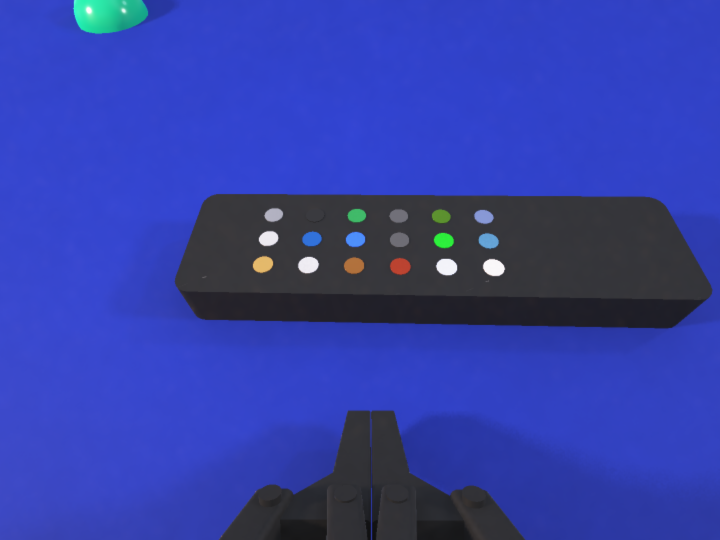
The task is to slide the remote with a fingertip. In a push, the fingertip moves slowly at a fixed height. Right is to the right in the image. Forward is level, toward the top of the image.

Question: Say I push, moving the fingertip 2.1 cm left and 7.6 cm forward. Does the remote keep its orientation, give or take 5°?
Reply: No

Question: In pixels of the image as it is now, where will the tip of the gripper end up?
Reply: (315, 236)
